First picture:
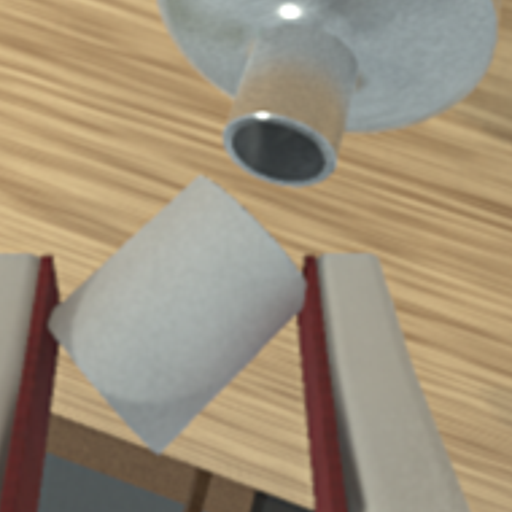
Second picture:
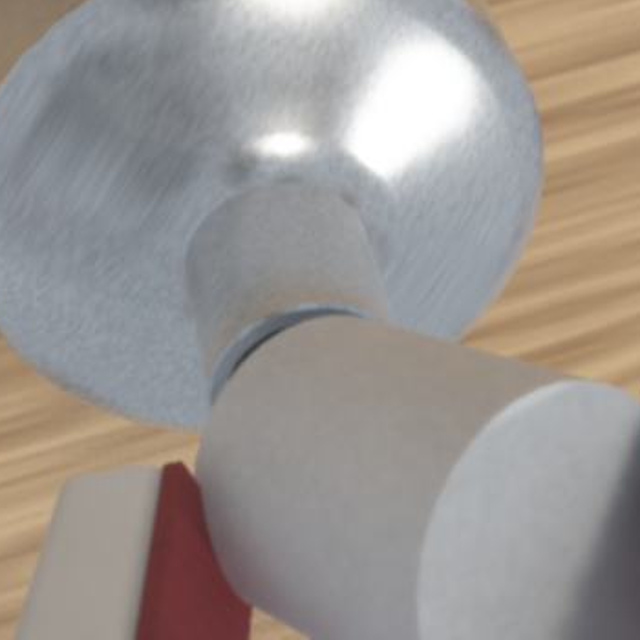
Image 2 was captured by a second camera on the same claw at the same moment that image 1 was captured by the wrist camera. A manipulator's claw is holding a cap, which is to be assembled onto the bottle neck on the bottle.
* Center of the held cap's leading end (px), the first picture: (254, 235)
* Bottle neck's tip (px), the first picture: (277, 153)
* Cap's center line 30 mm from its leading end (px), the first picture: (104, 381)
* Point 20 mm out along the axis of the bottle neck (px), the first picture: (245, 263)
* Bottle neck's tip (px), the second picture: (308, 387)
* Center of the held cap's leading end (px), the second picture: (323, 464)
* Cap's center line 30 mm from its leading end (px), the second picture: (557, 559)
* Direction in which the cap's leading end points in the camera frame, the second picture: [-0.61, 0.01, 0.79]
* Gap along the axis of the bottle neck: 13.4 mm
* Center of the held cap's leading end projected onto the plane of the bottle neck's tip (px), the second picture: (298, 360)
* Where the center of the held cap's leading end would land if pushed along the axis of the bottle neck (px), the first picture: (275, 164)
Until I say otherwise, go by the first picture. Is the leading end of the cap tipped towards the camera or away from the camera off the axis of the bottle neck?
Towards
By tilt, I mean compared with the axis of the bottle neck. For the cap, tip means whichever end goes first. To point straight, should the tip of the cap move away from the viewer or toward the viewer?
away
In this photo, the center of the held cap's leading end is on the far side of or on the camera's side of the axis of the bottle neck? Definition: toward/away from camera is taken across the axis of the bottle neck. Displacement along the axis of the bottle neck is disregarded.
Far side
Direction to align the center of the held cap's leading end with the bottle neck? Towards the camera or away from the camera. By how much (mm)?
Towards, 3.4 mm
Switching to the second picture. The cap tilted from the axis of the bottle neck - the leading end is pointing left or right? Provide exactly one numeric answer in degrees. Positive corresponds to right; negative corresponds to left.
-28
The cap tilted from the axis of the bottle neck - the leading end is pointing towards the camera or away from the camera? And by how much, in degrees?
Away, 21°
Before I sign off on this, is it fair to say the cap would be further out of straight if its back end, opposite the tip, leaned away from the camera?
No
